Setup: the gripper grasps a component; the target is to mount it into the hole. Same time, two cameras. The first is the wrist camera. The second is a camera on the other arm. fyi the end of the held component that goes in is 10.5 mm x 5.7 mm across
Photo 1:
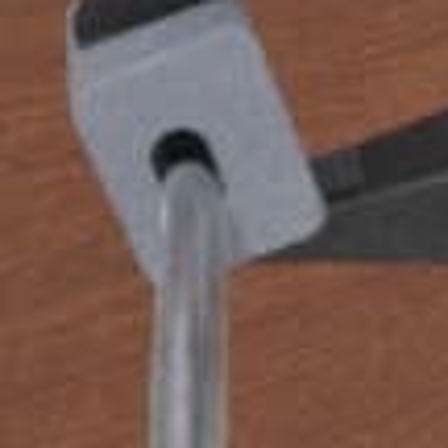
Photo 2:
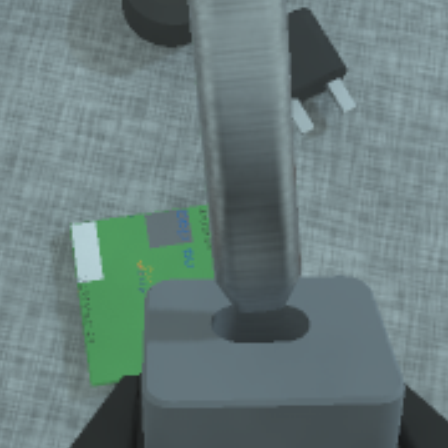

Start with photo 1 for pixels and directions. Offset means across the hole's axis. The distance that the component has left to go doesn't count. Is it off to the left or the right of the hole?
right

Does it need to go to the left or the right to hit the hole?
left

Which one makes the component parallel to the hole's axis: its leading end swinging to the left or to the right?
left

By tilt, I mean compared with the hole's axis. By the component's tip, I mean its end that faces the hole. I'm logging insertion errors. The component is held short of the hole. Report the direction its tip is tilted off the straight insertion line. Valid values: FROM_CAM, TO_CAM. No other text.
TO_CAM

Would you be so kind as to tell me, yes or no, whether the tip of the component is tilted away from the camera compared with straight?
No

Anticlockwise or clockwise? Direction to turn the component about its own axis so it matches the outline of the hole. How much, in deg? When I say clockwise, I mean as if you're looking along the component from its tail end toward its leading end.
clockwise, 1 degree

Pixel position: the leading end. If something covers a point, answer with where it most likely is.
[196, 183]

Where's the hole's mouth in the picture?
[188, 173]

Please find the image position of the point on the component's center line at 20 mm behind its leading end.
[193, 280]

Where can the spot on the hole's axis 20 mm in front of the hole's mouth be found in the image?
[205, 246]

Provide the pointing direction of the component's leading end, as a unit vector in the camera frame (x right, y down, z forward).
[0.10, -0.52, 0.85]

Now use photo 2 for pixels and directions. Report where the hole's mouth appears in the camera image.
[260, 322]

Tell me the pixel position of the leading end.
[260, 304]

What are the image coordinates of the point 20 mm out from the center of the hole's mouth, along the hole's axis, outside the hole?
[265, 179]

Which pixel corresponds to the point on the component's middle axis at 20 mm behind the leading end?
[248, 146]

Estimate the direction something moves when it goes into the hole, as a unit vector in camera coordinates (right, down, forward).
[0.02, 0.88, 0.47]

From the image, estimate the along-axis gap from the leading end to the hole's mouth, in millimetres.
3.3 mm

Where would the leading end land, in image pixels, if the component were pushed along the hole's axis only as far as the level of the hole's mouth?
[259, 326]

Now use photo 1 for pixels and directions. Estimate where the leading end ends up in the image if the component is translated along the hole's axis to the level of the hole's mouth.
[194, 172]
